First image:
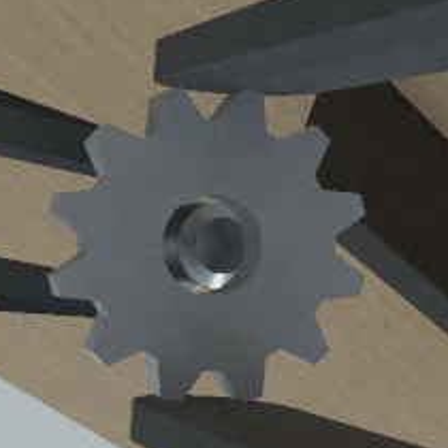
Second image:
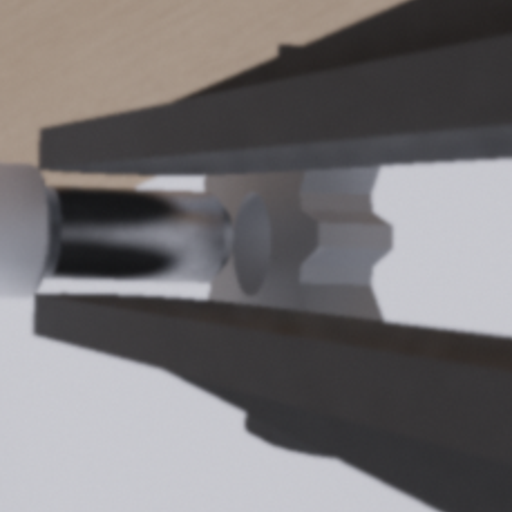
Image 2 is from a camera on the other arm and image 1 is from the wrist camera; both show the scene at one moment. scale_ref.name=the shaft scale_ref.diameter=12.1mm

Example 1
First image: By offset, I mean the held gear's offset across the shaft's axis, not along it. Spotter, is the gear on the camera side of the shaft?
Yes
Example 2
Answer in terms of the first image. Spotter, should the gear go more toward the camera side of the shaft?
No
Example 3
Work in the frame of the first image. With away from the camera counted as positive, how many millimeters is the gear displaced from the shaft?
-4 mm
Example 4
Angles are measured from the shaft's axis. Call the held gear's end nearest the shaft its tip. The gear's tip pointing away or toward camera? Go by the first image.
away
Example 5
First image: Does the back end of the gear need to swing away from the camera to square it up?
Yes
